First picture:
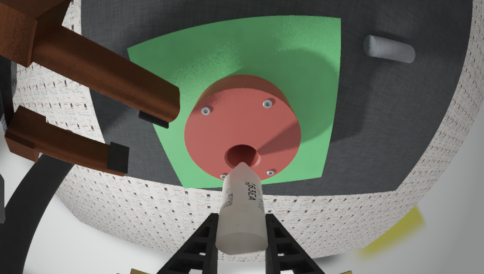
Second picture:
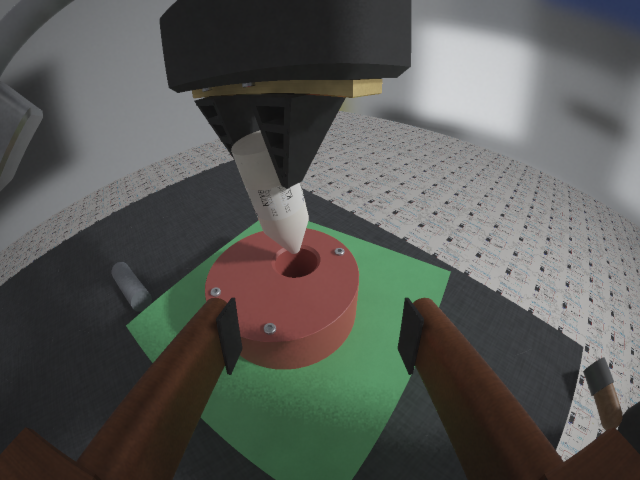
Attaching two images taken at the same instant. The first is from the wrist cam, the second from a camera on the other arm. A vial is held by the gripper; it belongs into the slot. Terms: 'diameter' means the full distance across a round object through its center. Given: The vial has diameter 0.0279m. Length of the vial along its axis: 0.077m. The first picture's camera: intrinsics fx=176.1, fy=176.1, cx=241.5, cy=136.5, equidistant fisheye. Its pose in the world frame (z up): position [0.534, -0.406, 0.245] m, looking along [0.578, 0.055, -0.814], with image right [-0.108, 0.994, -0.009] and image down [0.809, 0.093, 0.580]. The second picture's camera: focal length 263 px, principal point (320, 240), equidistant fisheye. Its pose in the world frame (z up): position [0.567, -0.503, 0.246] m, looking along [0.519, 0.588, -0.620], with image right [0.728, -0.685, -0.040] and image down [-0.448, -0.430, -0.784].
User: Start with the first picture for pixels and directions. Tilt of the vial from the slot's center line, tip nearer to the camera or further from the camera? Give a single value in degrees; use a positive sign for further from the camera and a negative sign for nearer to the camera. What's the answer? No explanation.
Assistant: 10
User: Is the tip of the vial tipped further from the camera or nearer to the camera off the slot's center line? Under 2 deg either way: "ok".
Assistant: Further
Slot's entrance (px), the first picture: (242, 158)
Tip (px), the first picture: (242, 165)
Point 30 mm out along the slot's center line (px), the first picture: (242, 184)
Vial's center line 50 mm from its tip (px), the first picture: (242, 209)
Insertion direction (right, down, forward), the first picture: [0.01, -0.58, 0.81]
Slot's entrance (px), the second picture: (295, 260)
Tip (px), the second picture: (294, 249)
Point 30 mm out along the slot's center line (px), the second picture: (291, 223)
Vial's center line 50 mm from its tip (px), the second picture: (273, 186)
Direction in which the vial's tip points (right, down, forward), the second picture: [0.15, 0.68, 0.71]
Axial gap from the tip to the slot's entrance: 0.90 cm
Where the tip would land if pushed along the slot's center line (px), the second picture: (295, 259)
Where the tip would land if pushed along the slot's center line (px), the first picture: (242, 158)
